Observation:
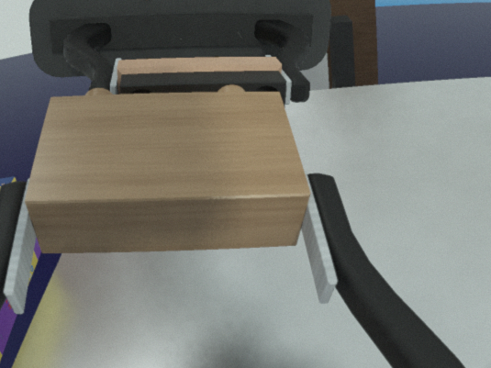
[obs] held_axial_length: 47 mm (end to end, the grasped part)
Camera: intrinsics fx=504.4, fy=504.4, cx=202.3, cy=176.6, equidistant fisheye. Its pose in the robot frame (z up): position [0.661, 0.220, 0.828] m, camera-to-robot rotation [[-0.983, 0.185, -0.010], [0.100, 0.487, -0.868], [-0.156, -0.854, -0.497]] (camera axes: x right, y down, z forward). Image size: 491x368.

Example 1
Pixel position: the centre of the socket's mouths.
[204, 102]

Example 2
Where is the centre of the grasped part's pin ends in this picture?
[165, 97]

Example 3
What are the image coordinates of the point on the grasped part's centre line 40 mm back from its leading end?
[167, 202]

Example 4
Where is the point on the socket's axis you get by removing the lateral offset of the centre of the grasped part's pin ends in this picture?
[206, 109]

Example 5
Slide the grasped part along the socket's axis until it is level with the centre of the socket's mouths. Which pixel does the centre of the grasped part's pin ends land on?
[164, 90]

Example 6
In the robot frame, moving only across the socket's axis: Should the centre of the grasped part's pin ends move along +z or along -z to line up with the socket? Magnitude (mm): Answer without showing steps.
-z, 6.0 mm

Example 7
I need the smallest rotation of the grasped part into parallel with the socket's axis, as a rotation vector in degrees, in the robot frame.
[15, 0, 4]

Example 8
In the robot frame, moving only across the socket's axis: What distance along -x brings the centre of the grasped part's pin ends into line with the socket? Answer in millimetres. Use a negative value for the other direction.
11.0

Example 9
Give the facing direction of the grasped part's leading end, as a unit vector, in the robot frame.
[-0.07, -0.96, 0.26]

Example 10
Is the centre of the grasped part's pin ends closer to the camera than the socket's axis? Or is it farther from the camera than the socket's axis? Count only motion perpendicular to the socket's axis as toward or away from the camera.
Closer

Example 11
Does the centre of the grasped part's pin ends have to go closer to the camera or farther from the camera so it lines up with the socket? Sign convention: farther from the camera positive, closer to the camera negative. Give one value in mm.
6.1

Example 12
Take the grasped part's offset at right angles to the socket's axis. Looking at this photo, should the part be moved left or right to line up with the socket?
It should be moved right.

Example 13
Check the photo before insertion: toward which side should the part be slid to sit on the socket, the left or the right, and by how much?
The right, 10.9 mm

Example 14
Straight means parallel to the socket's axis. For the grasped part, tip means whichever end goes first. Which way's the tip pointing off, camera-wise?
Toward the camera.

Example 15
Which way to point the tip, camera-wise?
Away from the camera.

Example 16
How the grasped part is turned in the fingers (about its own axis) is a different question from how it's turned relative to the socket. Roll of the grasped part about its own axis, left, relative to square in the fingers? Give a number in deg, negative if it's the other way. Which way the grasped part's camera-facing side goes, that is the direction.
0

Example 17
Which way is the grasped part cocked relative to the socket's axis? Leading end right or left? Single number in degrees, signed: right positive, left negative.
4

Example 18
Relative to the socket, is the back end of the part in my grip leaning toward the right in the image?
No
